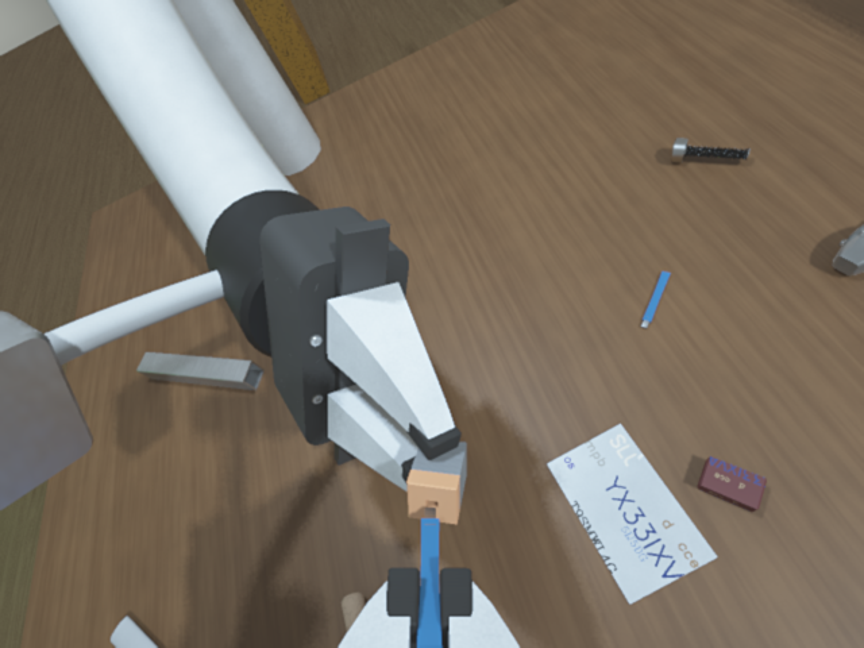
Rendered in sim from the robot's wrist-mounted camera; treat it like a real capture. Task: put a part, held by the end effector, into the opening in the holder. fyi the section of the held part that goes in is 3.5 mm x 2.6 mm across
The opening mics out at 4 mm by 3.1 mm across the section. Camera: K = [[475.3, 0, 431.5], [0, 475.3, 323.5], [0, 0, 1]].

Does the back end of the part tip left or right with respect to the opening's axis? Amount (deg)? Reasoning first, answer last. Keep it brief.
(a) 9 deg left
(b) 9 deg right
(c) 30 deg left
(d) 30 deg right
Tip at (430, 510)
30 mm back along its center line: (429, 584)
If it were straight, that would be at (408, 595)
The difference has a component of 17.9 px right
At about 3.75 px/mm, that's 17.9 / 3.75 = 4.8 mm
Its back end leans asin(4.8 / 30) = 9° that way, so its tip points left
Answer: b
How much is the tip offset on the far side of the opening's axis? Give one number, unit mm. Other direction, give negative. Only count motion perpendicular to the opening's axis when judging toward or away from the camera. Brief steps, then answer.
Tip at (430, 510), opening at (431, 504)
Gap along the axis ≈ 1.8 mm
Pushed straight in, it lands at (431, 506)
Its miss has a component of 2.6 px farther from the camera
Scale that way ≈ 2.2 px/mm
Offset = 2.6 / 2.2 = 1.2 mm
Answer: 1.2
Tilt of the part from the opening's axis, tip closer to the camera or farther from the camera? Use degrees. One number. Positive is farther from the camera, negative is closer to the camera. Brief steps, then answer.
If it were straight, the part would be seen about 48° from end-on
It's seen about 37° from end-on
Its back end leans 48 - 37 = 11° closer to the camera, so its tip points farther from the camera
Answer: 11
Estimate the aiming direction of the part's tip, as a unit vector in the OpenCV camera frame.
[0.00, -0.27, 0.96]
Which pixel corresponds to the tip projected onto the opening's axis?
(430, 508)
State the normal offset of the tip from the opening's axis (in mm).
1.2
